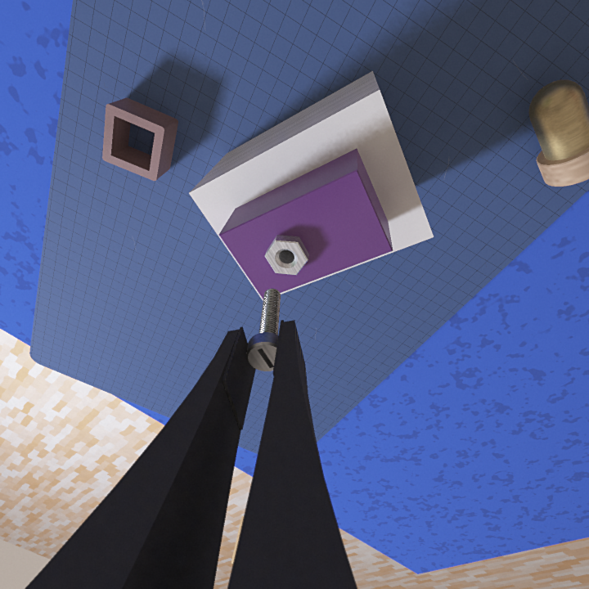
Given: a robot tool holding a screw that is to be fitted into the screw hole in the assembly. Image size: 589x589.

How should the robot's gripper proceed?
Swing the screw's rear end 6 deg to the left and 4 deg further from the camera, pivoting on its tip. Move the screw 1.2 mm to the right and 0.9 mm further from the camera. Then guide it straight in.

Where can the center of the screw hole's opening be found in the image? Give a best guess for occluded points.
(286, 258)

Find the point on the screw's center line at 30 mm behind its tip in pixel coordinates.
(266, 353)

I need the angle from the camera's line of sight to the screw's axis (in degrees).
34 deg

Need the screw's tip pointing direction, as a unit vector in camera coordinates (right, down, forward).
[0.01, -0.56, 0.83]

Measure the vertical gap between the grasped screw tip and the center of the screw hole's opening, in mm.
27.7 mm

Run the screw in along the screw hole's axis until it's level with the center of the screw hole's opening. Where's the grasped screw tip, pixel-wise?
(283, 256)

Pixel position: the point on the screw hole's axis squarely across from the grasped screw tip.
(275, 297)

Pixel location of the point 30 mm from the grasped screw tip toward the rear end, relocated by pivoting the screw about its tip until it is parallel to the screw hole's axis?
(254, 355)
